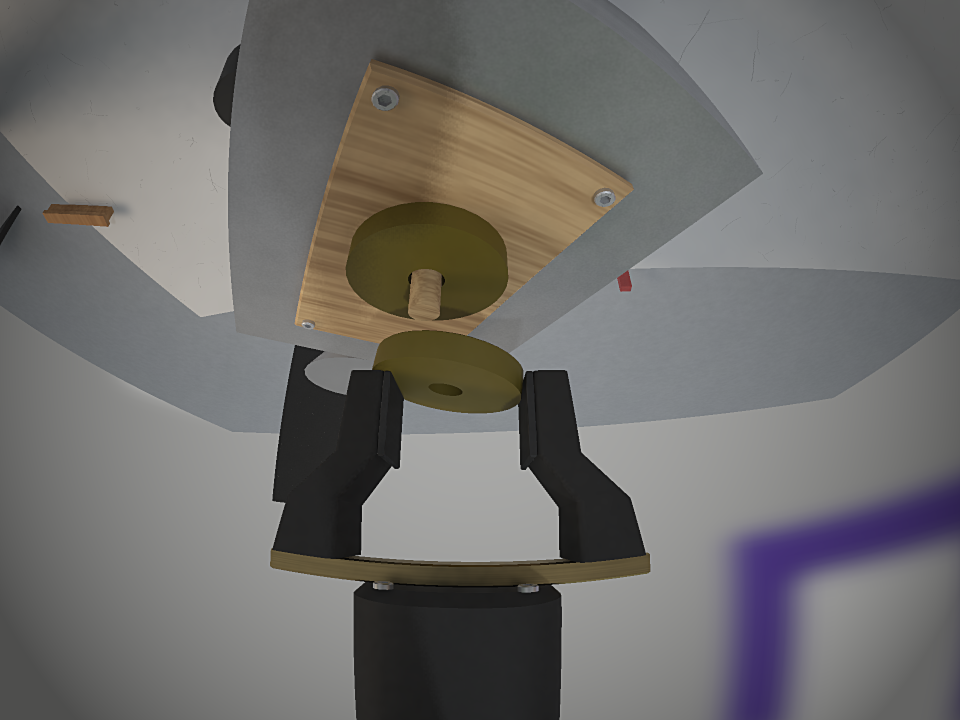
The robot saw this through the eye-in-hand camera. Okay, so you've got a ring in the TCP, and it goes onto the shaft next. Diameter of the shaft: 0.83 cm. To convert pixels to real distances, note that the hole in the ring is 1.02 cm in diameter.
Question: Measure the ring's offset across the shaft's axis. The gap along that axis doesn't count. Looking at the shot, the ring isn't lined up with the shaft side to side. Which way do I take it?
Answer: Left
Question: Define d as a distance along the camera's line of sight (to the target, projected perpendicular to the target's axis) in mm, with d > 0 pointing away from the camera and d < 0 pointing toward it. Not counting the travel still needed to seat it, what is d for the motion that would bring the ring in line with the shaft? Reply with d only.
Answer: -21
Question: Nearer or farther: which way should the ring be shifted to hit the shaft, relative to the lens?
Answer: Nearer
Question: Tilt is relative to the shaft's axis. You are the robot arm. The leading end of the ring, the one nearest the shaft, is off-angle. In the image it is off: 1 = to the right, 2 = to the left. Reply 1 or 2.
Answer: 1
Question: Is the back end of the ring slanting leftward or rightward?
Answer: It slants leftward.
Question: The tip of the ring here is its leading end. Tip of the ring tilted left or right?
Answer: Right
